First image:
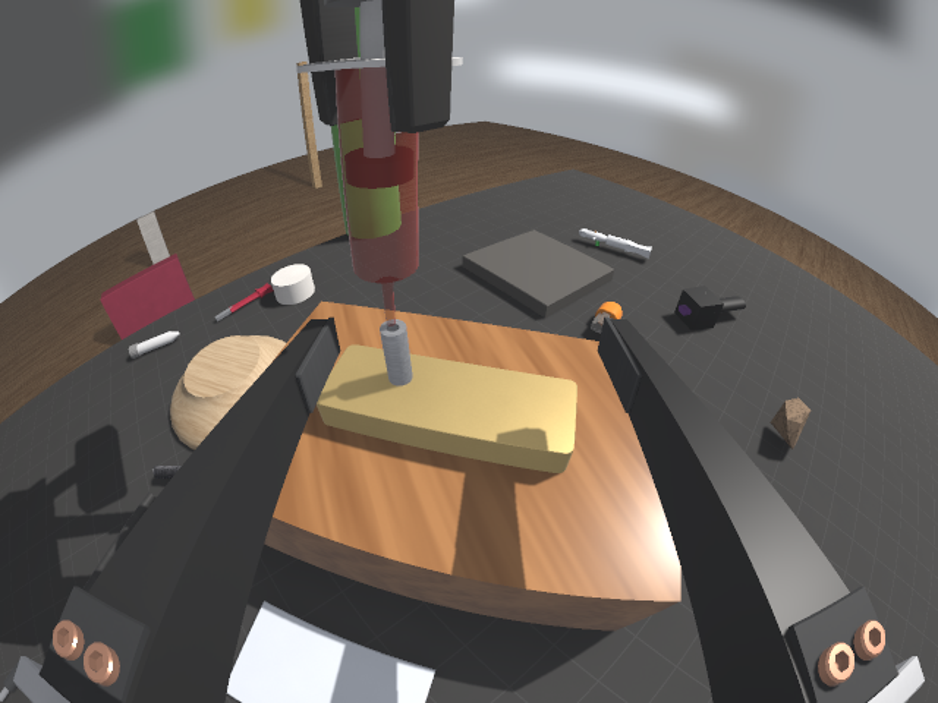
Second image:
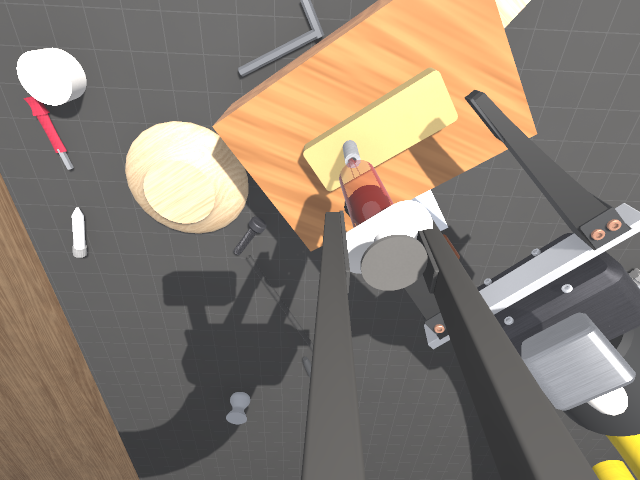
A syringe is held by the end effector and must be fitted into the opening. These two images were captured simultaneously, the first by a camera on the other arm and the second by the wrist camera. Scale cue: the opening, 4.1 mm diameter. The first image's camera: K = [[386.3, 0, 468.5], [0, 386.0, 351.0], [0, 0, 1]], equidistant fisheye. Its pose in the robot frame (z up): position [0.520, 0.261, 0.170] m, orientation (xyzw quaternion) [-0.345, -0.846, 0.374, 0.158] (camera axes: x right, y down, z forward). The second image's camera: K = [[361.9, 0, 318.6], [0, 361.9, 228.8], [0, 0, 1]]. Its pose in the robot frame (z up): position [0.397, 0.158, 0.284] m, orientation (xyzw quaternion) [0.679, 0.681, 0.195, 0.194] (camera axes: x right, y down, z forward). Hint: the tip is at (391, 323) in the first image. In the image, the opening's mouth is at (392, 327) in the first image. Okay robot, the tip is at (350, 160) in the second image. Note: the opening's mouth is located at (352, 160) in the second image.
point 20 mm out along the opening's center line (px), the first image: (385, 273)
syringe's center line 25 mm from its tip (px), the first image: (385, 256)
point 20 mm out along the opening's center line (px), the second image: (355, 175)
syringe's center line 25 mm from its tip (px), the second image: (358, 179)
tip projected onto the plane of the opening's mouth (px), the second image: (350, 160)
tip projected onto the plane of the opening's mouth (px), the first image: (391, 325)
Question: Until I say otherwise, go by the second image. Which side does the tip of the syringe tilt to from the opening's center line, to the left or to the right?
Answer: left
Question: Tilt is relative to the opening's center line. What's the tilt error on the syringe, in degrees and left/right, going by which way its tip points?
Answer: 4° left
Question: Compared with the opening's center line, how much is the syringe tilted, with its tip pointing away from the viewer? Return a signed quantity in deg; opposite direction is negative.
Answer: -1
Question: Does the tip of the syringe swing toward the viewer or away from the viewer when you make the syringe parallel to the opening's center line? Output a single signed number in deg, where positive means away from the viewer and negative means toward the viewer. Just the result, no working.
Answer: 1
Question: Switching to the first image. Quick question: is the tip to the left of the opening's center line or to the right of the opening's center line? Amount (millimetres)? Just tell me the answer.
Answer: 0.4 mm left
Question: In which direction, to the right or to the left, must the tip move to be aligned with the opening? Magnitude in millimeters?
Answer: 0.4 mm right
